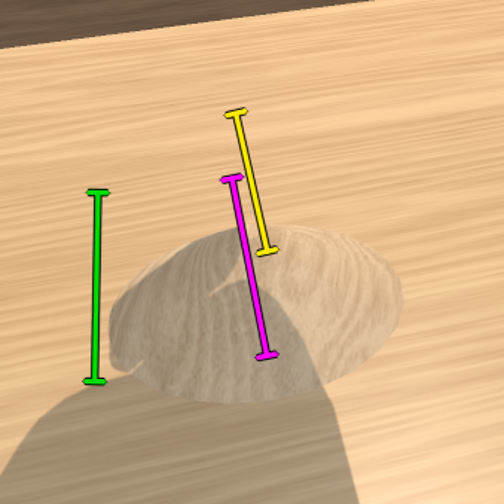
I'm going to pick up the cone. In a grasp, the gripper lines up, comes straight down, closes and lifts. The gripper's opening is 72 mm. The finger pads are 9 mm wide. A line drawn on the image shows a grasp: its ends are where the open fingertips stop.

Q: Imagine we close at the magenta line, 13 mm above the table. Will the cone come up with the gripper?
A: No
